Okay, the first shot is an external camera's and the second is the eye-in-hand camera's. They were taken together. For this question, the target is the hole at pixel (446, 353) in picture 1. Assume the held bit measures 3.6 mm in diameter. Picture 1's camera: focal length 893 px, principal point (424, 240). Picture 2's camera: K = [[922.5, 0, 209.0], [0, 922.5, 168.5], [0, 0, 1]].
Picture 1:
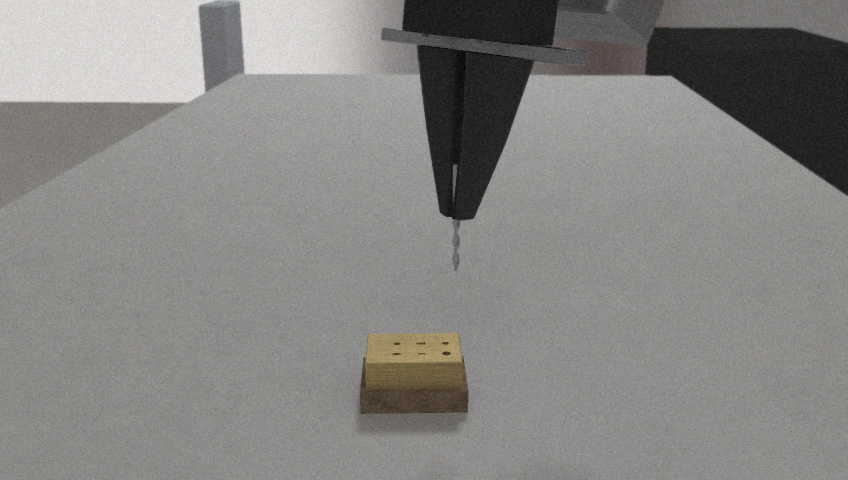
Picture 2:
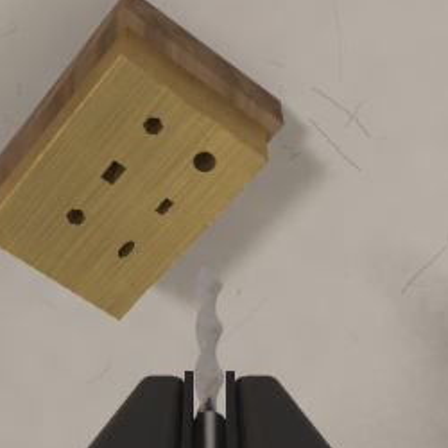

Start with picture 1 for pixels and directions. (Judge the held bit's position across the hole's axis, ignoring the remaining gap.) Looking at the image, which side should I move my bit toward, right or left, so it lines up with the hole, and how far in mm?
Left, 4 mm

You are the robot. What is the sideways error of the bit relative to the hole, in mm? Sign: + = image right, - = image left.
+4 mm

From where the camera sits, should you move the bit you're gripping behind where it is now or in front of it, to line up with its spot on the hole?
In front

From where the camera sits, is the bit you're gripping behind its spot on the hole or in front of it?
Behind

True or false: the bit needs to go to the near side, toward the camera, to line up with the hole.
True
